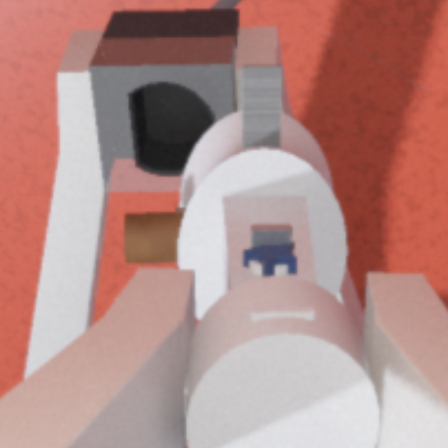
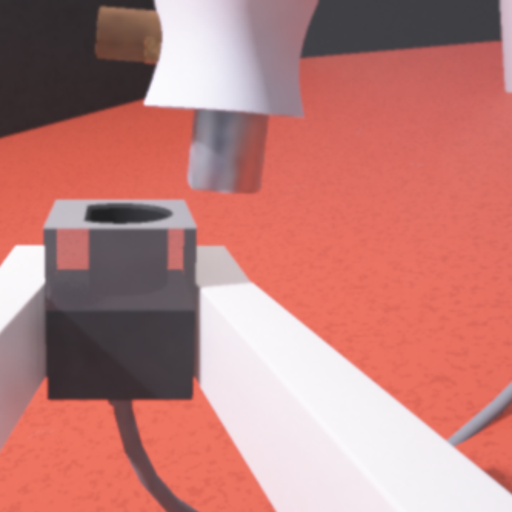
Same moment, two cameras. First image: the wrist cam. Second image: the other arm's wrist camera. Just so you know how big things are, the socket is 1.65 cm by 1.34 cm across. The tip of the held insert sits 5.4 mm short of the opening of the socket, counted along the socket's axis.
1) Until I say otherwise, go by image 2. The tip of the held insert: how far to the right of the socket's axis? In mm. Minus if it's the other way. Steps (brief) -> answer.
Tip at (214, 188), socket at (120, 212)
Gap along the axis ≈ 5.4 mm
Pushed straight in, it lands at (213, 221)
Its miss has a component of 93.8 px to the right
Scale that way ≈ 6.07 px/mm
Offset = 93.8 / 6.07 = 15.5 mm
Answer: 15.5
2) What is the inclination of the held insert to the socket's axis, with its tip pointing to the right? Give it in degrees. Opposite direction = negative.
-4
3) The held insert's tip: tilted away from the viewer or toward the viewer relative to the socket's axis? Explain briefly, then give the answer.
If it were straight, the held insert would be seen about 80° from end-on
It's seen about 85° from end-on
Its rear end leans 85 - 80 = 5° away from the viewer, so its tip points toward the viewer
Answer: toward
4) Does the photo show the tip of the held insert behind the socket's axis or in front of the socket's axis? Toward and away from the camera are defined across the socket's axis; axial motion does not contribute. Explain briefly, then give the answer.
Image 2: tip at (214, 188), socket at (120, 212)
Image 1: tip at (253, 177), socket at (165, 130)
Let g be the gap along the axis, d the offset away from image 2's camera, and s the offset to the right in image 2
s ≈ 15.4 mm
In image 2 it looks 3.9 mm out along the axis: 0.98 g + 0.2 d - 0.01 s = 3.9
In image 1 it looks 4.1 mm out along the axis: 0.43 g - 0.88 d - 0.21 s = 4.1
Solving: g = 5.3 mm, d = -5.7 mm
Answer: in front
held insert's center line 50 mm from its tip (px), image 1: (271, 329)
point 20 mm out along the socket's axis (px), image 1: (152, 184)
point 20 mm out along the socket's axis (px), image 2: (120, 92)
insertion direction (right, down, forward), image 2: [0.00, 0.98, 0.22]
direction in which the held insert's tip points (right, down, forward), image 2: [-0.08, 0.99, 0.15]
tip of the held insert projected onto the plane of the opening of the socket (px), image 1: (254, 163)
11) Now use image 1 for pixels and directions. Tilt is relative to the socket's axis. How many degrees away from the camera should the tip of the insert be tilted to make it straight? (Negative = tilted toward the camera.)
-5°
